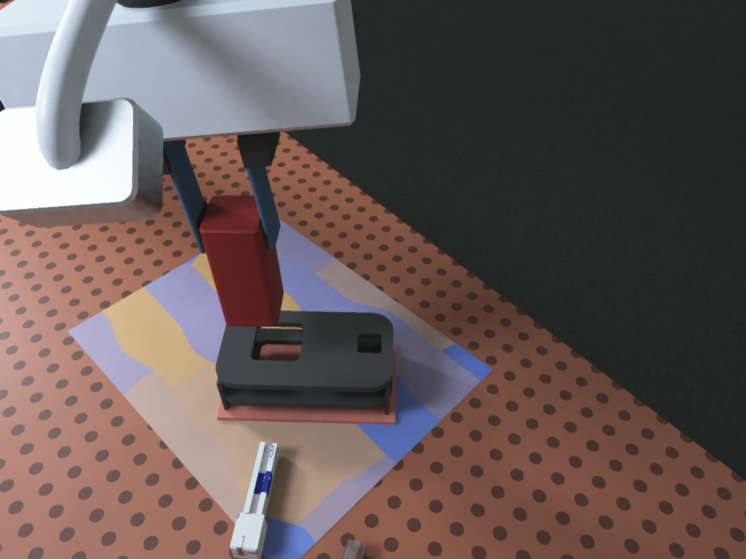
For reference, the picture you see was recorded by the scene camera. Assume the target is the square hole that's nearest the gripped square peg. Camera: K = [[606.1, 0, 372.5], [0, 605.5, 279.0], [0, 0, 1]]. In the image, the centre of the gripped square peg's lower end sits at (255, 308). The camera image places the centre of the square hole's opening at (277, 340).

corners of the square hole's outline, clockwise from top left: (257, 321), (304, 323), (299, 361), (249, 359)
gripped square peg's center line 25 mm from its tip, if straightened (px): (250, 281)
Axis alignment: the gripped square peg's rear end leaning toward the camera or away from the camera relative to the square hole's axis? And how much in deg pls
1 deg away
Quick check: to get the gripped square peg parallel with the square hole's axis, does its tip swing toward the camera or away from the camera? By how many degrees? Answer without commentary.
1 deg away
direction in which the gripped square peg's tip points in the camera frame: [0.02, 0.71, 0.70]
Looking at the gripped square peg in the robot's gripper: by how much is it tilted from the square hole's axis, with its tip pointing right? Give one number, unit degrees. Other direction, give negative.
1
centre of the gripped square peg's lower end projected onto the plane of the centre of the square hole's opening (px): (263, 348)
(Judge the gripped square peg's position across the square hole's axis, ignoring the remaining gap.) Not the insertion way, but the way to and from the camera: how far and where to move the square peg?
4.5 mm farther from the camera
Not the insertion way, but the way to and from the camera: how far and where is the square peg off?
4.5 mm too close to the camera
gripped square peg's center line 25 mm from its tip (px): (249, 281)
